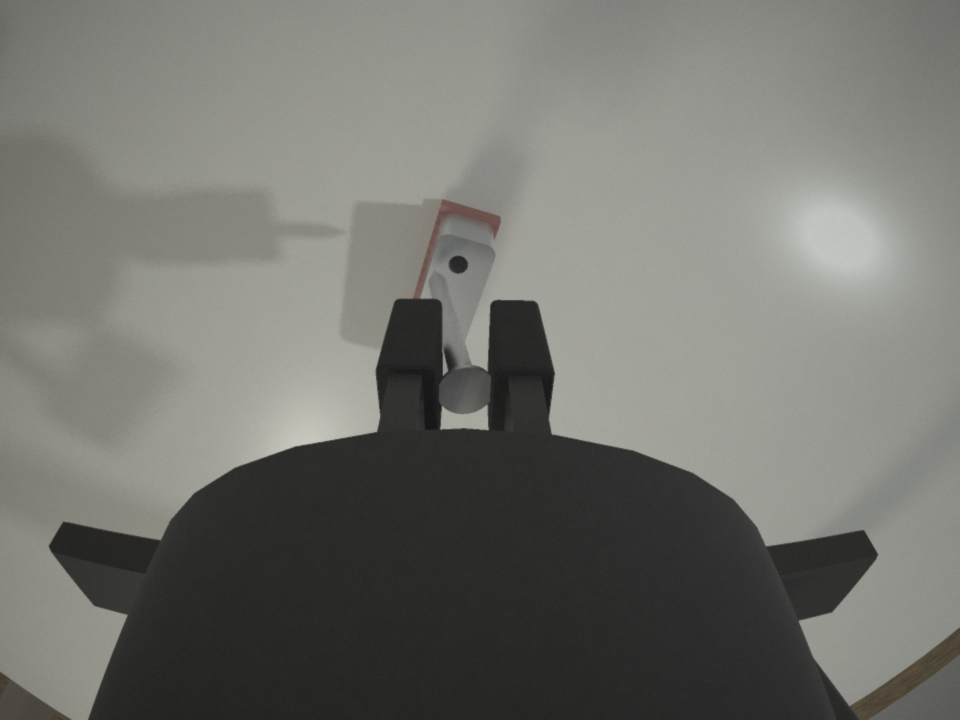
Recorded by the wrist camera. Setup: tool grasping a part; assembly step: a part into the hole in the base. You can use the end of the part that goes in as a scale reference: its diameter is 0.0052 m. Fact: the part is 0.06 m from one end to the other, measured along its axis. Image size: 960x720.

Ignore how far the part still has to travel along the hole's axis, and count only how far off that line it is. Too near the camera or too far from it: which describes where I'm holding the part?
Too far from it.

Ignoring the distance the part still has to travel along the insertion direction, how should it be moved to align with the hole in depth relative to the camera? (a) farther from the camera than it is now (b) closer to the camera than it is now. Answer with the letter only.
b

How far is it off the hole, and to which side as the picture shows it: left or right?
6.8 mm to the left

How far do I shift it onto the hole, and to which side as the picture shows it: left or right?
6.8 mm to the right

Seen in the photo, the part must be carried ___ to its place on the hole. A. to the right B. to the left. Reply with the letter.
A

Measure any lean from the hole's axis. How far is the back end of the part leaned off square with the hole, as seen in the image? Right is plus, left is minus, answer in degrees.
9°
